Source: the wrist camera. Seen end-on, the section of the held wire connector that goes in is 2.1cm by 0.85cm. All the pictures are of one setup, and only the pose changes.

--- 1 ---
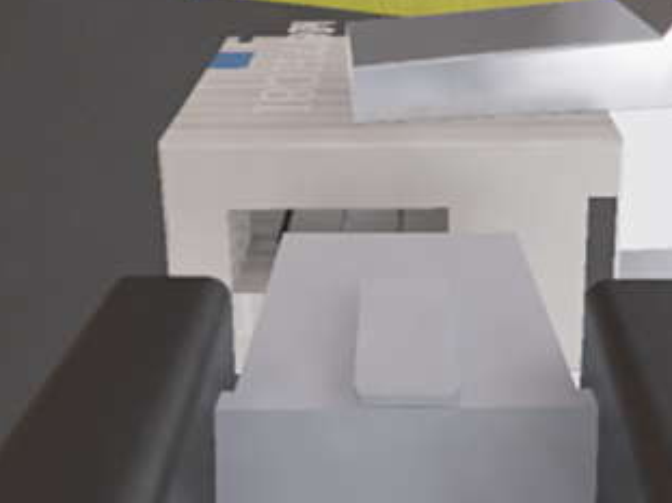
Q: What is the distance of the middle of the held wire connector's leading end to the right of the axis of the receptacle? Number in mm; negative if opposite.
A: 6.0

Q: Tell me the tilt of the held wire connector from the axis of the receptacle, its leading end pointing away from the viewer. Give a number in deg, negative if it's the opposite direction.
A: 9

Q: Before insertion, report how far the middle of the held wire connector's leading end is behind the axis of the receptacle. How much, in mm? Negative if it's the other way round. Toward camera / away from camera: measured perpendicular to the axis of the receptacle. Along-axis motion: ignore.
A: -1.9

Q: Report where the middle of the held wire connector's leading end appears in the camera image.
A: (400, 277)

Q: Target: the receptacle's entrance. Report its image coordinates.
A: (339, 251)

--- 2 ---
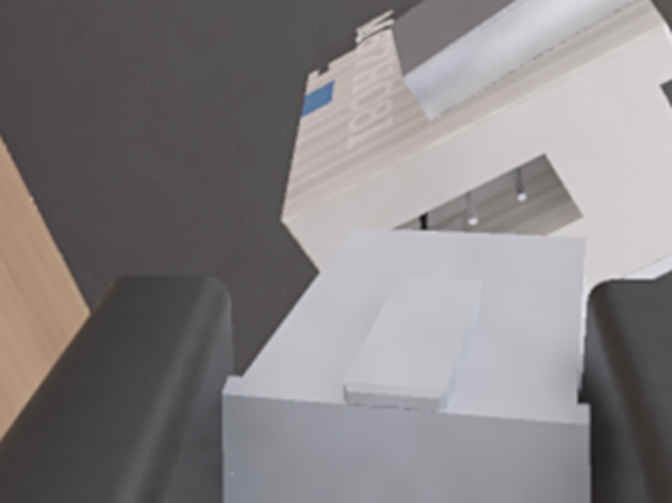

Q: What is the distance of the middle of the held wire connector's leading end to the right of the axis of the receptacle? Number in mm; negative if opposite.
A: -1.1

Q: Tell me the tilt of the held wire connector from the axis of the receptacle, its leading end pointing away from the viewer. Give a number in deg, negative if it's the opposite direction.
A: 16

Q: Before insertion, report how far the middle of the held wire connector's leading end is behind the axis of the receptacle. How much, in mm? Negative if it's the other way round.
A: -5.3

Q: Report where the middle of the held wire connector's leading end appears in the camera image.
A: (468, 277)

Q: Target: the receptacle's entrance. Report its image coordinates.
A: (474, 229)

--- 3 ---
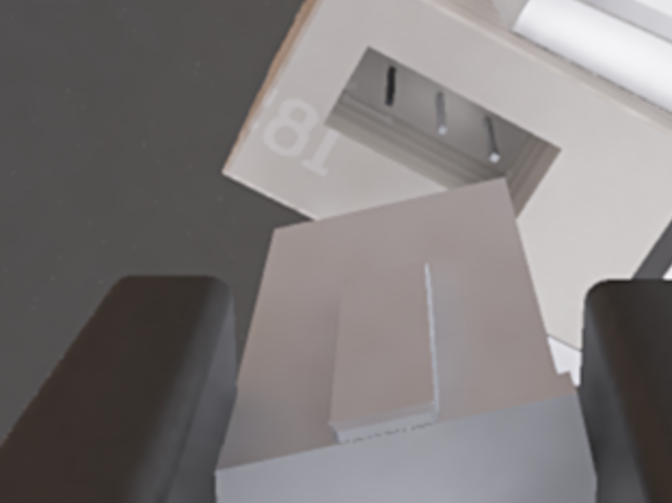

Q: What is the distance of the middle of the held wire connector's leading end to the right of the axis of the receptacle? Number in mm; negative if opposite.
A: -4.2

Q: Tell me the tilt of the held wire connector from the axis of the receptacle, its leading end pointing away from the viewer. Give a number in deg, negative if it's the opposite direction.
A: 0

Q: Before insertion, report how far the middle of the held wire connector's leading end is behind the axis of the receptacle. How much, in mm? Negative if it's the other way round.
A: 6.5

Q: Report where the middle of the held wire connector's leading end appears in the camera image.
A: (400, 243)

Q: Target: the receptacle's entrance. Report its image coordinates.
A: (443, 136)

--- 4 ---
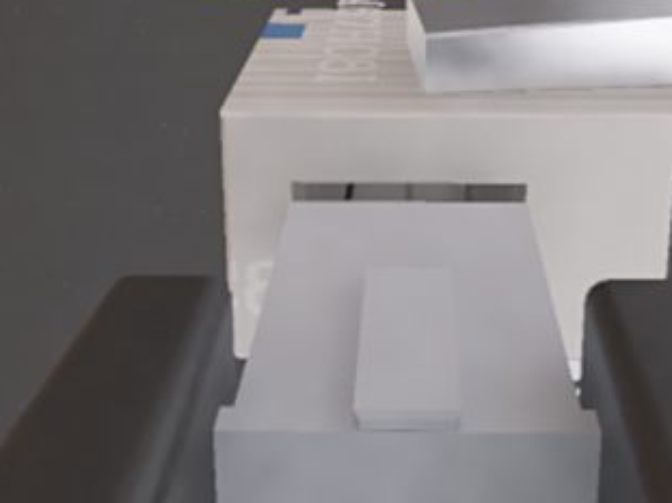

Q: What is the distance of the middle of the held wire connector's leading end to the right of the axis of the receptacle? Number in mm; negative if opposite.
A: 0.0

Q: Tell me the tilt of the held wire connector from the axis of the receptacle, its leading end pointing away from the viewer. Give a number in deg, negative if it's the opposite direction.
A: 0

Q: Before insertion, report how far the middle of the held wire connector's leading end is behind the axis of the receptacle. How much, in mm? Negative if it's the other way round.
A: 0.0

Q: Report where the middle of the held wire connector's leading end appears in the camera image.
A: (408, 243)

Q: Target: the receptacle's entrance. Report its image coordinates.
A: (408, 228)

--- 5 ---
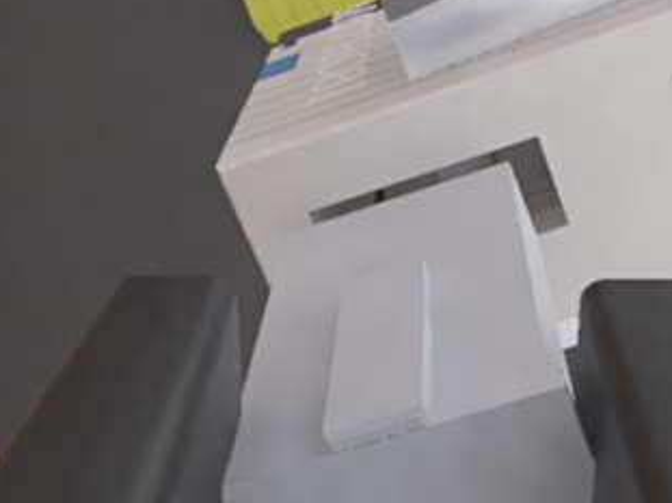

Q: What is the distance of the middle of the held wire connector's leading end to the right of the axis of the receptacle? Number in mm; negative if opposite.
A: -2.4

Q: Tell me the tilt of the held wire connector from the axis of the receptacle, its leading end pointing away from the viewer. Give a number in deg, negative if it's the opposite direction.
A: -2

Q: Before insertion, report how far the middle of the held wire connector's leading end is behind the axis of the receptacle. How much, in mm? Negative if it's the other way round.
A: 1.5

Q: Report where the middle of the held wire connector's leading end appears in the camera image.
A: (412, 236)

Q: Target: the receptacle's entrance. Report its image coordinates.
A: (439, 218)

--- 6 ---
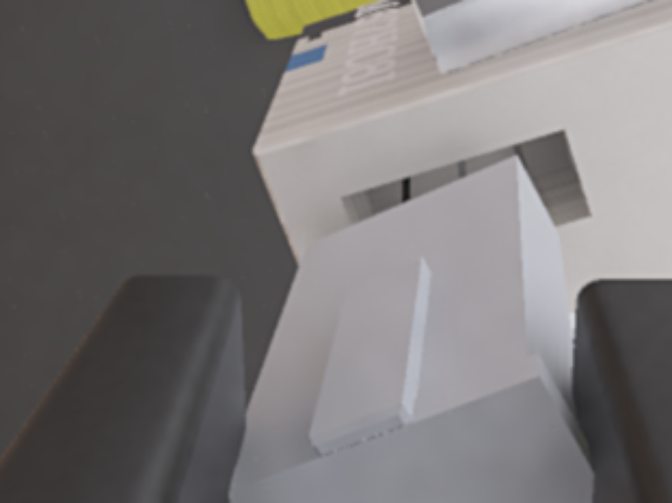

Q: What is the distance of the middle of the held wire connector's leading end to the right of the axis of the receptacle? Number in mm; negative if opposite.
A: -3.4

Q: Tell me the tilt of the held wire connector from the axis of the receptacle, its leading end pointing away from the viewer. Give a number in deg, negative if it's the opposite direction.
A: -1

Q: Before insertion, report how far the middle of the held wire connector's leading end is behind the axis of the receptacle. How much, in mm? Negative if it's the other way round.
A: 0.9

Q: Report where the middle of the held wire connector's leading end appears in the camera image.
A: (431, 238)

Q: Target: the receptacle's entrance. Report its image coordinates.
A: (466, 206)

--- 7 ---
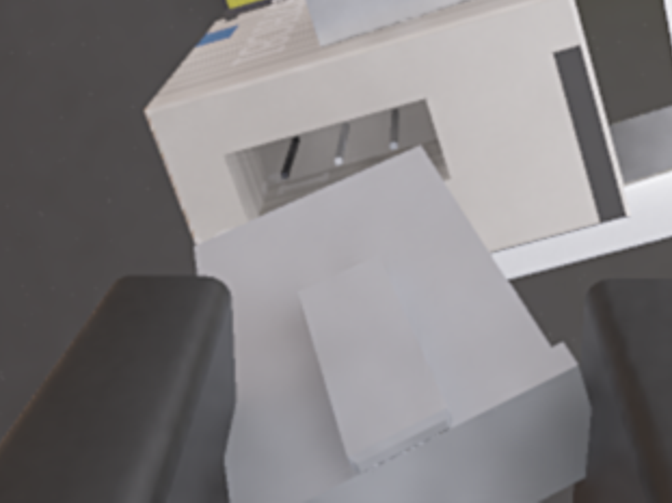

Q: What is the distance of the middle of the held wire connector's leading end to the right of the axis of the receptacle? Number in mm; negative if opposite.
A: 0.0

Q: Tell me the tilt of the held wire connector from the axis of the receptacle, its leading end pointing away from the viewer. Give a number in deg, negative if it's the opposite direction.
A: -2

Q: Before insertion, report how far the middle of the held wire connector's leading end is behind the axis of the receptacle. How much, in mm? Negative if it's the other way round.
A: -0.1

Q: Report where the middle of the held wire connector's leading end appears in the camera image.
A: (325, 230)

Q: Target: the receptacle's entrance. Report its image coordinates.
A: (337, 167)

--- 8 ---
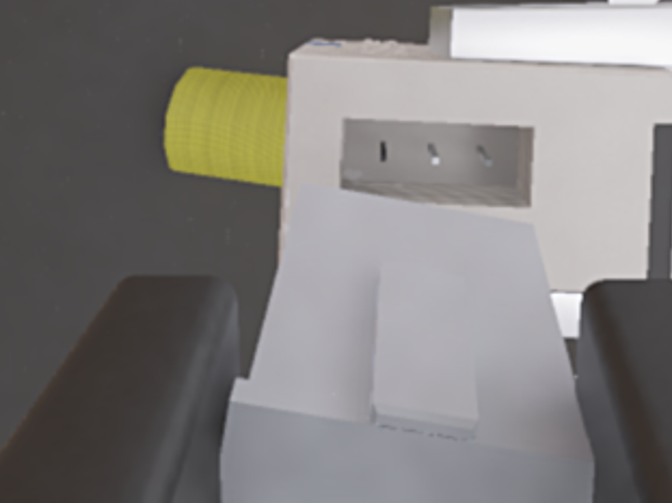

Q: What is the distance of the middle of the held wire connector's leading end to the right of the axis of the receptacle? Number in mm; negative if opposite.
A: -3.7

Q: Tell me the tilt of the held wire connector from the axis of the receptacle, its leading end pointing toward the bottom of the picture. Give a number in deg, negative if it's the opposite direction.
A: -15

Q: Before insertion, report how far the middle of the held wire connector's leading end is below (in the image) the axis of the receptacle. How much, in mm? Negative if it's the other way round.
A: 3.6

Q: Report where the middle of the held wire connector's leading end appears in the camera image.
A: (408, 243)

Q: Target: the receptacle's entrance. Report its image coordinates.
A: (436, 163)
